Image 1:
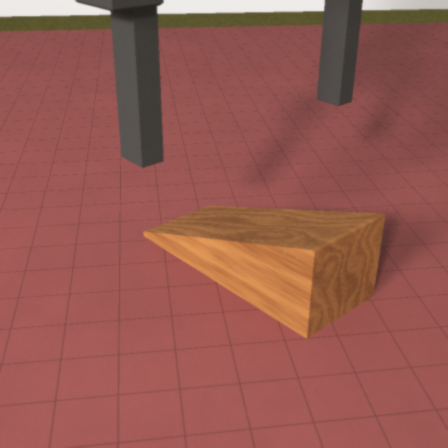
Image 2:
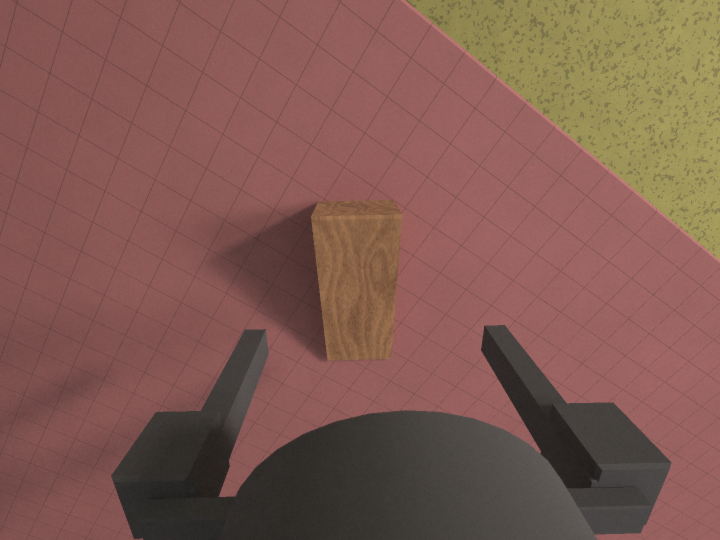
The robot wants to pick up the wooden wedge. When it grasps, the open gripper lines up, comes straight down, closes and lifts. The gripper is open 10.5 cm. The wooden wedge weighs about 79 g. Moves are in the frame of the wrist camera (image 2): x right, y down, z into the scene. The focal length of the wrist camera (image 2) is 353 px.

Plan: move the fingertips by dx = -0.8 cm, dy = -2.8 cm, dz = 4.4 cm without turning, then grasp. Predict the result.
It's held firmly, and lifts cleanly.

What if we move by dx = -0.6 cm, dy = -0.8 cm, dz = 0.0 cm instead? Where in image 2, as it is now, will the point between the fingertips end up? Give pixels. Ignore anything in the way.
[363, 322]

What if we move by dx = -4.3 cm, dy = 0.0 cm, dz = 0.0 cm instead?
[288, 339]

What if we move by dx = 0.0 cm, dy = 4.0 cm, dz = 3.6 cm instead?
[372, 395]
